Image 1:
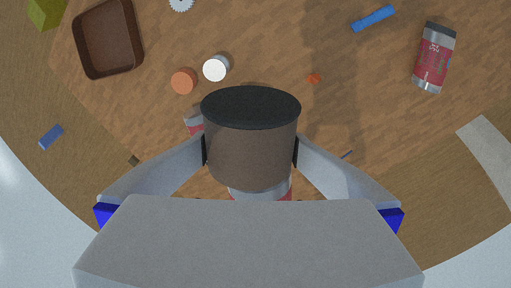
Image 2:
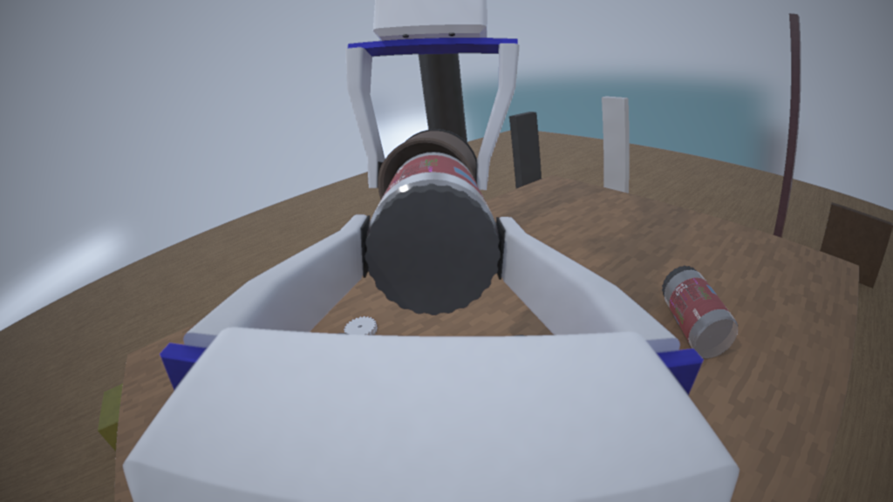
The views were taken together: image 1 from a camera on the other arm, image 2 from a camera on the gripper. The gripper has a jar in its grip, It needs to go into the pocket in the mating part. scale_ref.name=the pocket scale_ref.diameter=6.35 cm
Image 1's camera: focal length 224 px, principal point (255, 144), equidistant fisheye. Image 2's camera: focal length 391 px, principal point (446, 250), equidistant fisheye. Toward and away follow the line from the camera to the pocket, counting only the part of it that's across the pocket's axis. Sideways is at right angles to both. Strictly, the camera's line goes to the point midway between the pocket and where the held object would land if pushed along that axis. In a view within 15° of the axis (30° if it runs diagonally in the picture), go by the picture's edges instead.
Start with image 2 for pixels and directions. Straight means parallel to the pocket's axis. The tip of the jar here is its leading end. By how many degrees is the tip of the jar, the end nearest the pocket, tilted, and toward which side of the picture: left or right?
5.8° to the left
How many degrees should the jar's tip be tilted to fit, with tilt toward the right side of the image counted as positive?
5.8°
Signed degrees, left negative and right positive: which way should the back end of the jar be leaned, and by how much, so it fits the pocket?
-5.8°
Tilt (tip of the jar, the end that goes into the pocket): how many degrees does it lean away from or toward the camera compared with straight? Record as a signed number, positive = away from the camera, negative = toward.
5.7°
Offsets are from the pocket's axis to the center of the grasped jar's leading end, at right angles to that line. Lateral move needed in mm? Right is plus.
-8.0 mm
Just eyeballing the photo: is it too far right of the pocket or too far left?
It's too far right.
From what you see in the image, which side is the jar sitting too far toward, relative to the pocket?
The right
